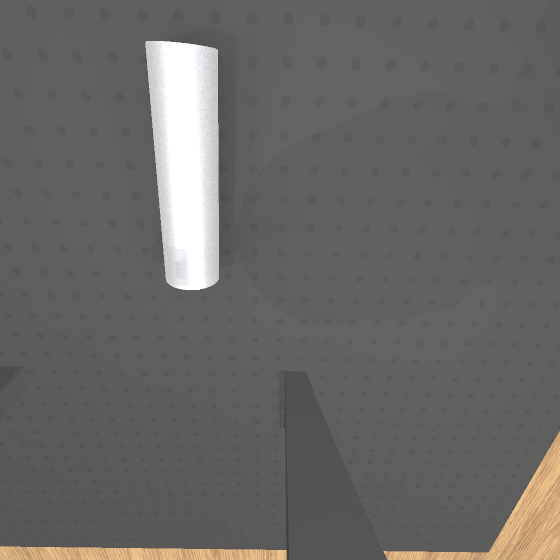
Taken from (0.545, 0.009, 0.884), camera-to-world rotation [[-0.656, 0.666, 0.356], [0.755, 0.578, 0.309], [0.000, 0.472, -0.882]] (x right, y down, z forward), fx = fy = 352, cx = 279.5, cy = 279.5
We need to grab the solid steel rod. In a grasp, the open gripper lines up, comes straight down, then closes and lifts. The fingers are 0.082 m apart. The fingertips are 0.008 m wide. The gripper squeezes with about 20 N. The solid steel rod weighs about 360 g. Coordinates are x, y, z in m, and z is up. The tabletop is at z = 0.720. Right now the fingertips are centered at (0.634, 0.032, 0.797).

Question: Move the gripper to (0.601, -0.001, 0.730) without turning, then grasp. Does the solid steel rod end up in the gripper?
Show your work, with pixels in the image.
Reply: Open fingertips: (82, 183) and (271, 188)
Their height above the table: 0.010 m
Way in: clear.
The fingers overlap it by 0.015 m from their tips.
Width at the pads: 0.024 m
Once gripped, the pads press on it head-on.
Weight: about 360 g
Center of mass: (188, 178), 0.004 m horizontally from the middle of where it's gripped
The pads can hold that.
Answer: Yes

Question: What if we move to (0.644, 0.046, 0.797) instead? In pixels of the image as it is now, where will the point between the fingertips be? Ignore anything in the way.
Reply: (174, 410)

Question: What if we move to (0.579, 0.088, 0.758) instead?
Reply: (368, 301)
